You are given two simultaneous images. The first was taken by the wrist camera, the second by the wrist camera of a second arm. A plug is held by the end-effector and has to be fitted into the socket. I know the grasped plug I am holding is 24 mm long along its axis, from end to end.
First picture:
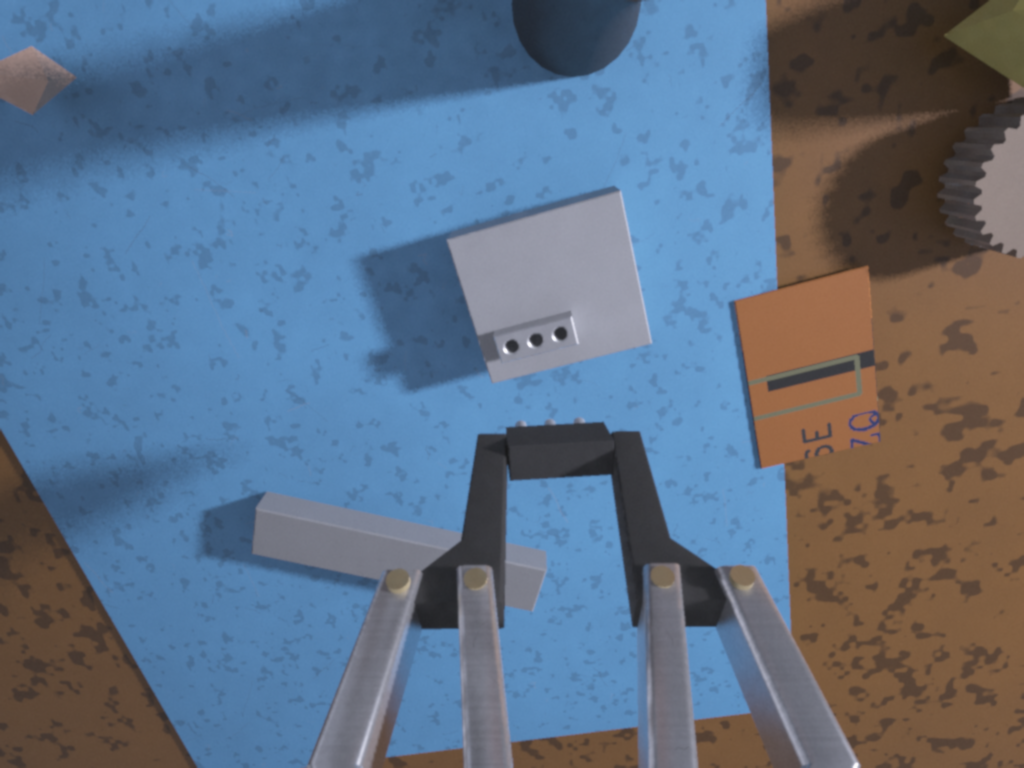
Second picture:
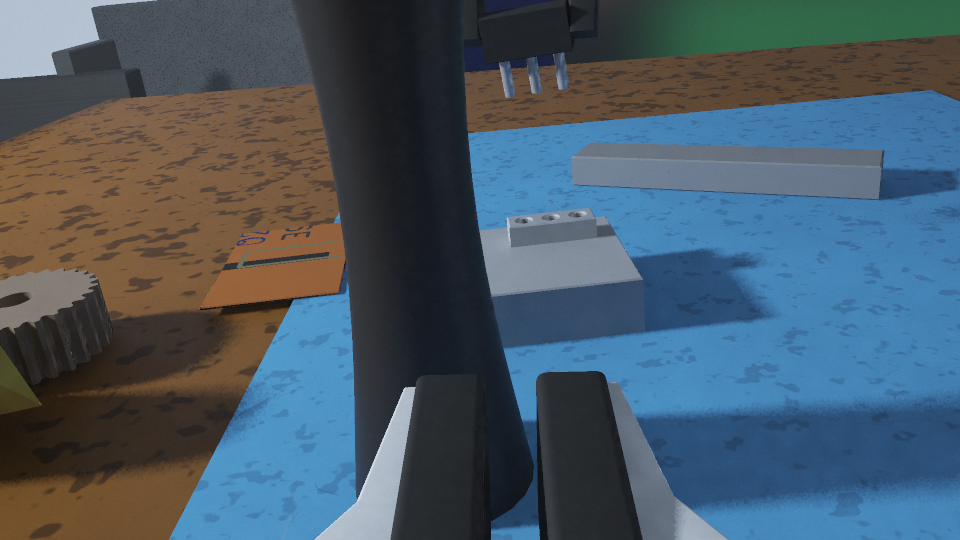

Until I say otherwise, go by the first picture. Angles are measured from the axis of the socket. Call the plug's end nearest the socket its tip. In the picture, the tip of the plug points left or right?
left
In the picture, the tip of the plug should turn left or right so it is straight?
right
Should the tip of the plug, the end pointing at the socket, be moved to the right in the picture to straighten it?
Yes
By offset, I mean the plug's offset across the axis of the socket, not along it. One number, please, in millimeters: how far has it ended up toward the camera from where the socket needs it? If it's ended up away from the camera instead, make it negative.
-12.3 mm
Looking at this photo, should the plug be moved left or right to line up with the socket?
It should be moved left.
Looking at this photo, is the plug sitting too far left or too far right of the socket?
It's sitting too far right.
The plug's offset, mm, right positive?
2.5 mm
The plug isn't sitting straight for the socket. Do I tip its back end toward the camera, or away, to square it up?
Away
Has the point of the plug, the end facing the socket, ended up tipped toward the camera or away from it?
Away from it
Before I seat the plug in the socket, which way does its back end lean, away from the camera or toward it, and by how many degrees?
Toward the camera, by 5 degrees.
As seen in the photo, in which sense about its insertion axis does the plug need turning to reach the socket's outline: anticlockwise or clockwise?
anticlockwise
